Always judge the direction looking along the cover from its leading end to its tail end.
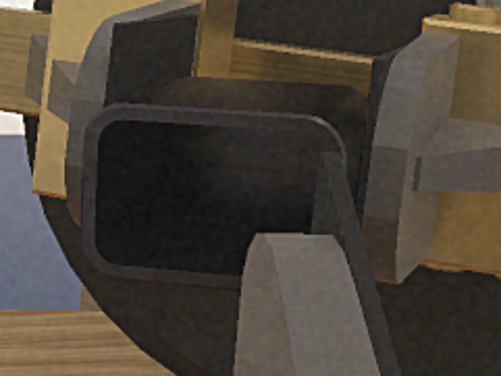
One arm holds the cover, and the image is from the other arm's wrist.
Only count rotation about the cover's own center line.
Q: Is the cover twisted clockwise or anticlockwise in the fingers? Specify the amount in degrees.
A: anticlockwise, 5 degrees
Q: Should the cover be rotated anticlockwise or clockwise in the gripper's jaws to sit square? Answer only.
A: clockwise
